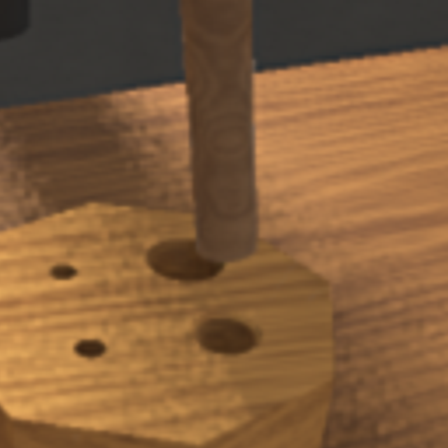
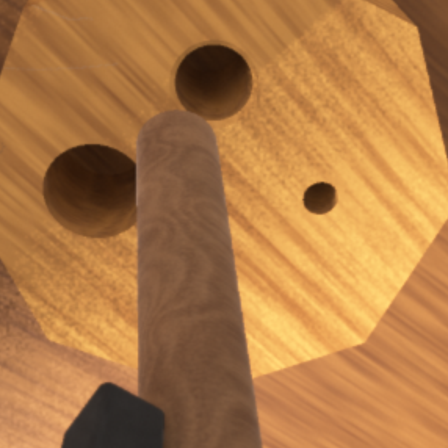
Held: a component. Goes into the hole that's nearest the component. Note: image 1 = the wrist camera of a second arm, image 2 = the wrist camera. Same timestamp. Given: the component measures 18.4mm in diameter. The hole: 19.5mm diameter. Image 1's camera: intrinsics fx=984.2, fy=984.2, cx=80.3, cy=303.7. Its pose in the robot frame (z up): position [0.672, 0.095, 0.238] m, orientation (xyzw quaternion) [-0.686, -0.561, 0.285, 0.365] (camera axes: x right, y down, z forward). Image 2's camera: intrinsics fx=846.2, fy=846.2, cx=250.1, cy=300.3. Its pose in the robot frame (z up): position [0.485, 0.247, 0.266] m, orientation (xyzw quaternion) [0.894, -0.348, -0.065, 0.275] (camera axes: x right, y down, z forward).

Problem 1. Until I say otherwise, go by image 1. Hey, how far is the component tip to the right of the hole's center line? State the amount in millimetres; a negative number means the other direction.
-2.8

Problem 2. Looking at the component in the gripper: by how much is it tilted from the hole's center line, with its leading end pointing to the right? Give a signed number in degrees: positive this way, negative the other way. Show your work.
Leading end at [227, 246]
50 mm back along its center line: [219, 88]
If it were straight, that would be at [245, 90]
The difference has a component of 26.2 px to the left
At about 3.69 px/mm, that's 26.2 / 3.69 = 7.1 mm
Its rear end leans asin(7.1 / 50) = 8° that way, so its leading end points to the right
Answer: 8

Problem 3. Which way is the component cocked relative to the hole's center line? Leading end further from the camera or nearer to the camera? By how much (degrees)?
1° nearer

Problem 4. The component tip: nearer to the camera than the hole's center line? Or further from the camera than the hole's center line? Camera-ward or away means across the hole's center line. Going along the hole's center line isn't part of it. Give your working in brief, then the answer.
Image 1: leading end at [227, 246], hole at [225, 332]
Image 2: leading end at [176, 146], hole at [214, 85]
Let g be the gap along the axis, d the offset away from image 1's camera, and s the offset to the right in image 1
s ≈ -2.8 mm
In image 1 it looks 25.7 mm out along the axis: 0.81 g + 0.59 d = 25.7
In image 2 it looks -10.1 mm across the axis (right is positive): -0.97 d - 0.22 s = -10.1
Solving: g = 23.7 mm, d = 11.0 mm
Answer: further
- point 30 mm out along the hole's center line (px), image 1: [236, 249]
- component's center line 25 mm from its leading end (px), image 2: [181, 208]
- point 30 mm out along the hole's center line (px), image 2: [219, 129]
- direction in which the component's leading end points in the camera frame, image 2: [-0.11, -0.65, 0.75]
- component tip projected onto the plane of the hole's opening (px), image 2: [176, 110]
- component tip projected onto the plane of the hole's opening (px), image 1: [219, 311]

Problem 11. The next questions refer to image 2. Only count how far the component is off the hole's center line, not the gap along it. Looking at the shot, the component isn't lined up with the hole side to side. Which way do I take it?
Right
